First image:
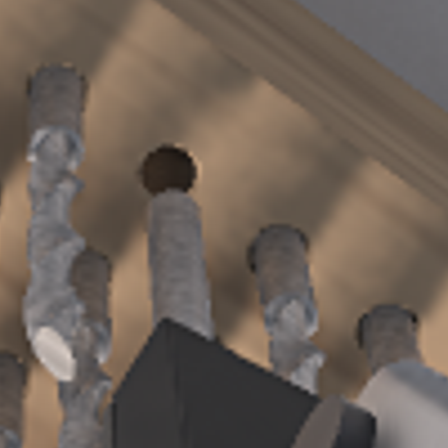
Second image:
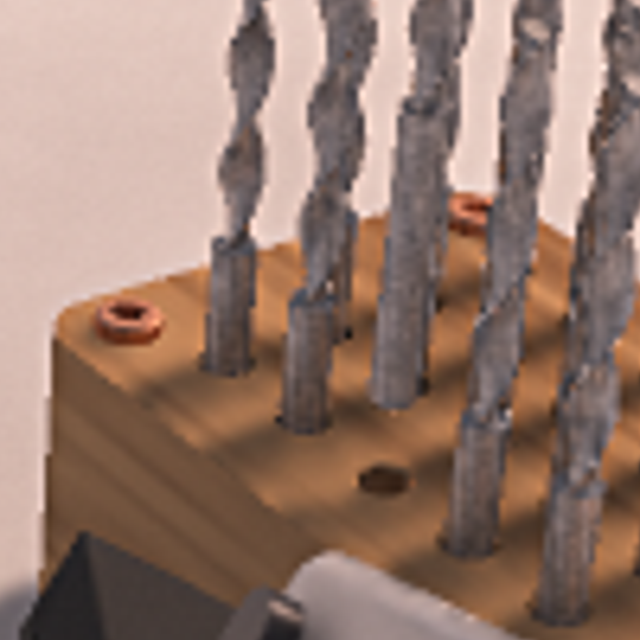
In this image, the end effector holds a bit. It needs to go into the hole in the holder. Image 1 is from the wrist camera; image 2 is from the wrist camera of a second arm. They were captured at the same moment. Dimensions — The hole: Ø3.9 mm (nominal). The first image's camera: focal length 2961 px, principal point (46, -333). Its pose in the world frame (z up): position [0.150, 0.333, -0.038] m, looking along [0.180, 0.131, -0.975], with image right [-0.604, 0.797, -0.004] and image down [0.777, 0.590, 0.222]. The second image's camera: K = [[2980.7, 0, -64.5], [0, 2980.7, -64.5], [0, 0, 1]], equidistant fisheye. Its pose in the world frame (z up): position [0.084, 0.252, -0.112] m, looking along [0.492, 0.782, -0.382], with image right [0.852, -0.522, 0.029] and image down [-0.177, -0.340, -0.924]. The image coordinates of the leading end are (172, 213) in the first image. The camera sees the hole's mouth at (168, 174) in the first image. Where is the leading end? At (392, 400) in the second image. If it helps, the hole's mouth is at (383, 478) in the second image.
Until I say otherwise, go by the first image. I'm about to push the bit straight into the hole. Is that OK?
Yes. It's lined up and straight, so push it straight in.
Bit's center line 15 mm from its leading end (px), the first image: (181, 312)
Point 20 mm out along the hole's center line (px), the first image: (180, 300)
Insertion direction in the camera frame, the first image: [0.00, -0.22, 0.98]
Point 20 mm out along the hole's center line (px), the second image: (411, 234)
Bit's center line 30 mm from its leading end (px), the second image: (435, 14)
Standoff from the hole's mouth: 6.6 mm
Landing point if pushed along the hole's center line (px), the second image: (383, 478)
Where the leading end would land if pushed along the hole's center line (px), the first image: (168, 174)
